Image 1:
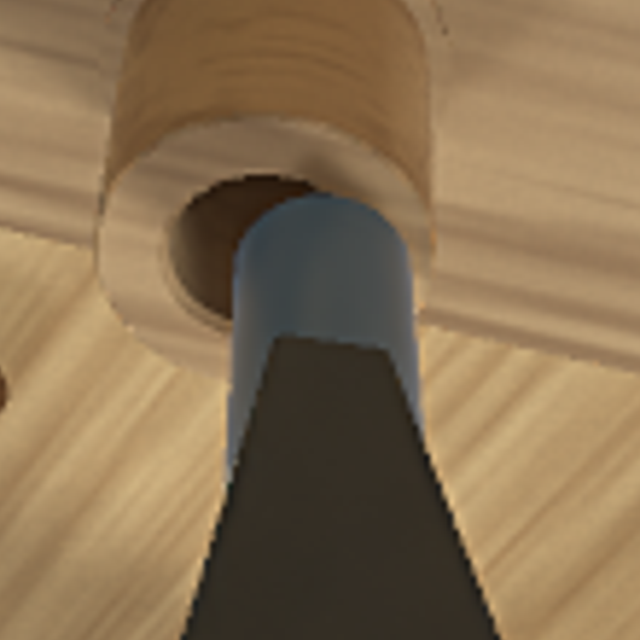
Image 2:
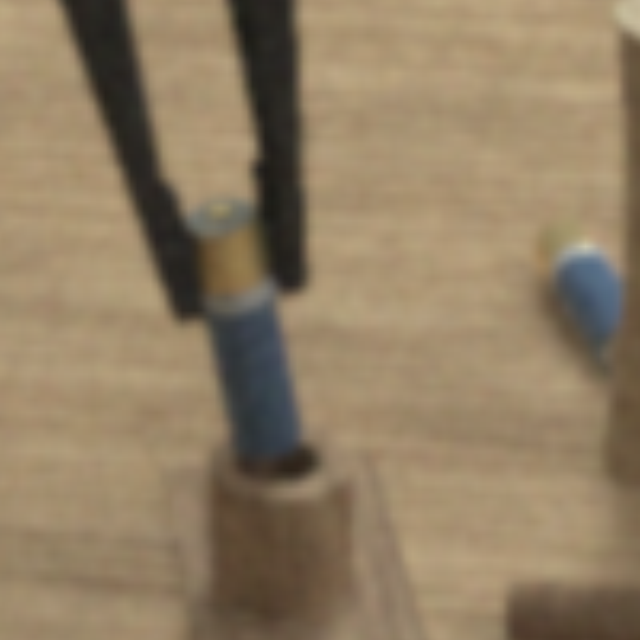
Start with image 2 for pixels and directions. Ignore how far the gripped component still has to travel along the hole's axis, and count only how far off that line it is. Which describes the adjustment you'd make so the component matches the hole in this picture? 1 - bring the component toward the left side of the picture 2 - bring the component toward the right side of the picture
2
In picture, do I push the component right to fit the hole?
Yes
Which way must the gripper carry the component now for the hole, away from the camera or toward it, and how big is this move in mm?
Toward the camera, 4 mm.
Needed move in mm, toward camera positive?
4 mm
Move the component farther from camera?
No
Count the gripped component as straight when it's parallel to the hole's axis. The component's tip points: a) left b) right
b
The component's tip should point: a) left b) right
a
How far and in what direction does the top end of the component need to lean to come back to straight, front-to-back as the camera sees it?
1.9° away from the camera
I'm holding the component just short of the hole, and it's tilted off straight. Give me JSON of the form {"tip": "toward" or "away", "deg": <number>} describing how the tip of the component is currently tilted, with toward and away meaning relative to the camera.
{"tip": "away", "deg": 1.9}
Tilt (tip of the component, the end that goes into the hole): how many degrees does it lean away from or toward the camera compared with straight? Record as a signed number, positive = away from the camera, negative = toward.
1.9°
